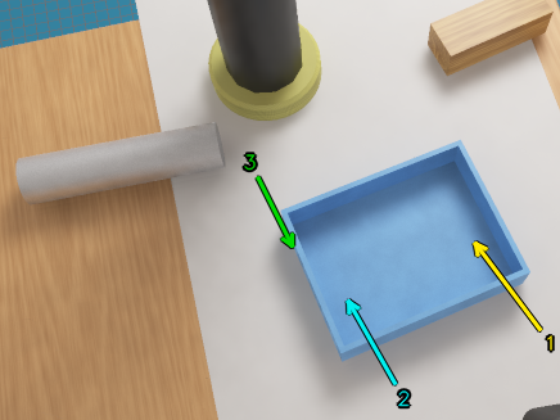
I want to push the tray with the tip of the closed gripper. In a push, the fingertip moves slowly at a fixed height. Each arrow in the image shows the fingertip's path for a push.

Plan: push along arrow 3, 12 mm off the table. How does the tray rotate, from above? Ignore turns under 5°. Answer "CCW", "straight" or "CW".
CCW

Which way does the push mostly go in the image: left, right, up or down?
down

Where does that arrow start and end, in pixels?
From [258, 177] to [292, 245]
